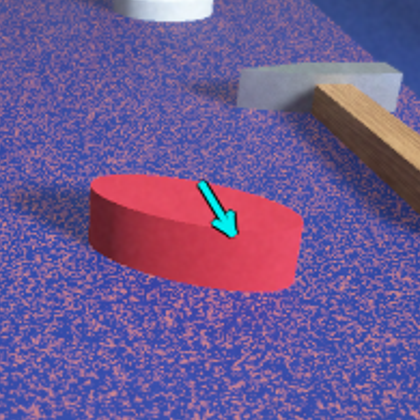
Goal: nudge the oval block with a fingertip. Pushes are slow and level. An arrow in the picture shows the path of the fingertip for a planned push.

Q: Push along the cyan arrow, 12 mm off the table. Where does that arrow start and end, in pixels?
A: From [202, 184] to [232, 232]

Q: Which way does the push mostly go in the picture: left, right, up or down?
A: down

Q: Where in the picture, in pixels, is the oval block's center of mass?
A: [189, 230]

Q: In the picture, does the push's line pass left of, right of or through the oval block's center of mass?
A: Right of it

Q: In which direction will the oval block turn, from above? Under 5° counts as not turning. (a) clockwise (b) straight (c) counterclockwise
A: a
